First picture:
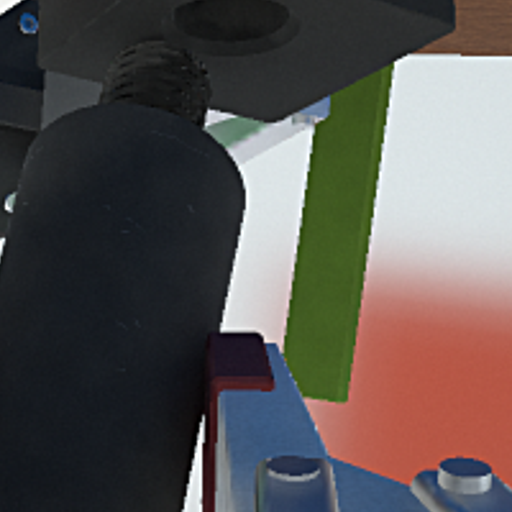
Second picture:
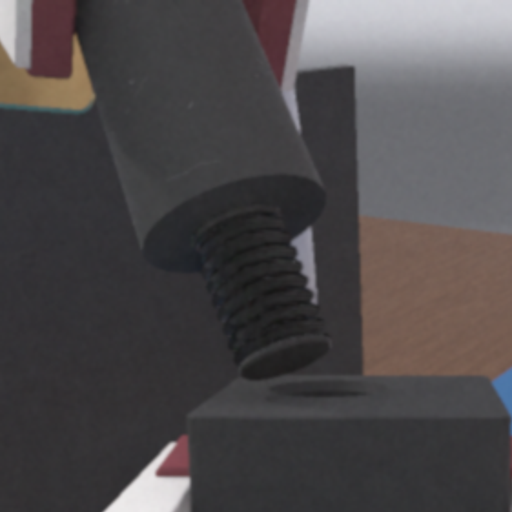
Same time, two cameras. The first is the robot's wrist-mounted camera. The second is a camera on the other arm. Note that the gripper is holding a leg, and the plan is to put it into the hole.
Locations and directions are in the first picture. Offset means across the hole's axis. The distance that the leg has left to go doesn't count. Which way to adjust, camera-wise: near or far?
Near.

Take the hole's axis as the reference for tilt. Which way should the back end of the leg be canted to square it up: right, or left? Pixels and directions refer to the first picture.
It should be canted right.

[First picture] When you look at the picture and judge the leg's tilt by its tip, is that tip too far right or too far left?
The tip is too far right.

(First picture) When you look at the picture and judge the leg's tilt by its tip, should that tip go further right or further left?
The tip should go further left.

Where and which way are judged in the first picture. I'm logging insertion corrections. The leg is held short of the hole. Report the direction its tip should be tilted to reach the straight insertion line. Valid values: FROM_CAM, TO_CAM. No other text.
TO_CAM

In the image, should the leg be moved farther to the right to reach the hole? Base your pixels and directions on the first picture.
Yes
